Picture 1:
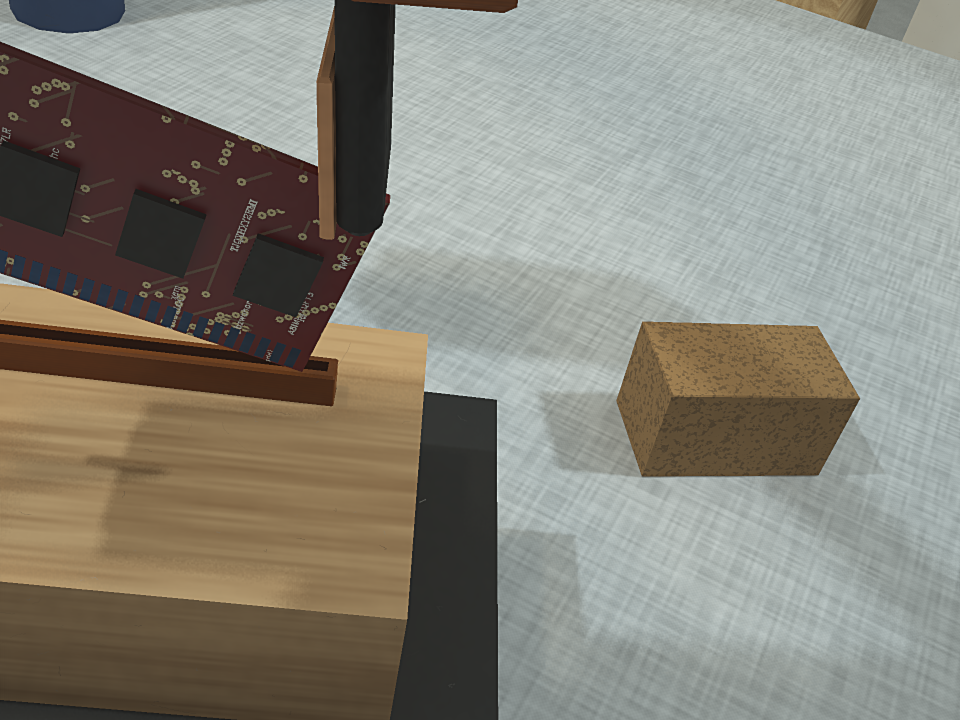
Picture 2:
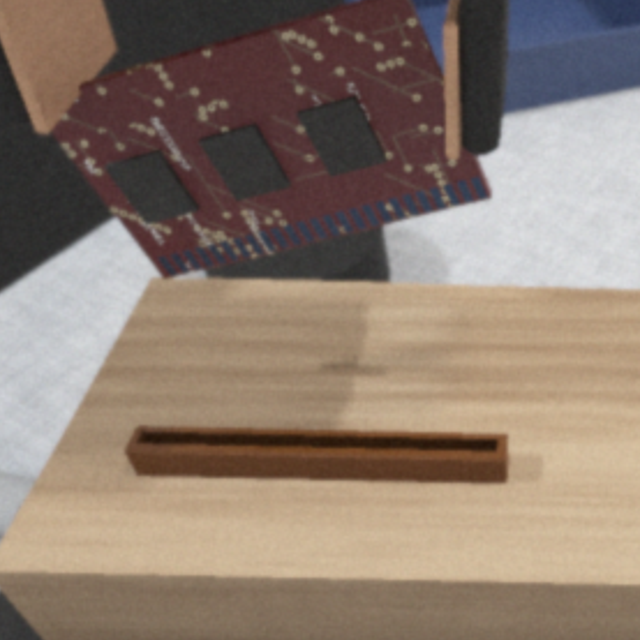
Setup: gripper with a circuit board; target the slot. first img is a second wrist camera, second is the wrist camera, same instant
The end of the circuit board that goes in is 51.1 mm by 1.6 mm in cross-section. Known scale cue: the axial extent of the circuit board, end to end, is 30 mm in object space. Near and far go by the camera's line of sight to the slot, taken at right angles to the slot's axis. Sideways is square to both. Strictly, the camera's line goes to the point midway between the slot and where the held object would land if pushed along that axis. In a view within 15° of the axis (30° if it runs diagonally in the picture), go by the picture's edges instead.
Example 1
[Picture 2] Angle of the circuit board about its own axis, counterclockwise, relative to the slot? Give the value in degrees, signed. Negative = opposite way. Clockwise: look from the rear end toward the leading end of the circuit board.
1
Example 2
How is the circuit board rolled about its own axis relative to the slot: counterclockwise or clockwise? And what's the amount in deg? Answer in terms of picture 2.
Counterclockwise, 1°
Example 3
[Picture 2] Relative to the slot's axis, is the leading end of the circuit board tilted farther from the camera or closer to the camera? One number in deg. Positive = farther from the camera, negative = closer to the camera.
-10
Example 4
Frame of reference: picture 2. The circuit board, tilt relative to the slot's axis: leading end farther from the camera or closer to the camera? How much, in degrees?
Closer, 10°
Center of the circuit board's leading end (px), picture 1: (105, 304)
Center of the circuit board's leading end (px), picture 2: (323, 237)
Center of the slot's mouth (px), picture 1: (157, 346)
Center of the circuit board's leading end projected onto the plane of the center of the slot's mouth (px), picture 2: (349, 347)
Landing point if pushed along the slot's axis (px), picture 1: (120, 433)
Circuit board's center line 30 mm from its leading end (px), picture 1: (163, 112)
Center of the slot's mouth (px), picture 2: (318, 441)
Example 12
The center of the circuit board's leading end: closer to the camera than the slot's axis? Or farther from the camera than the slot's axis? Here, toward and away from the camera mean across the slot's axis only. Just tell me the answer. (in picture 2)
Farther
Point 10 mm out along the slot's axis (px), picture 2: (305, 396)
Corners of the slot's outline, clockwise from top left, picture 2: (141, 431), (497, 439), (496, 451), (135, 443)
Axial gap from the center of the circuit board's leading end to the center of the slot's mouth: 22.9 mm
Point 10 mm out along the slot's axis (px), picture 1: (153, 295)
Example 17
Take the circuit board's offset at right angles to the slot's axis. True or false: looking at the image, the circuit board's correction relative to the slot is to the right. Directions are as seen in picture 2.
False
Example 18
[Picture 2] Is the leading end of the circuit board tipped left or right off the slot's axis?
Right
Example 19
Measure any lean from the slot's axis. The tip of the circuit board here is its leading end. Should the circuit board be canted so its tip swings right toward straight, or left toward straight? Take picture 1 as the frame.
Right
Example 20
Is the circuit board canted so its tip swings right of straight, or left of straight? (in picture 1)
Left
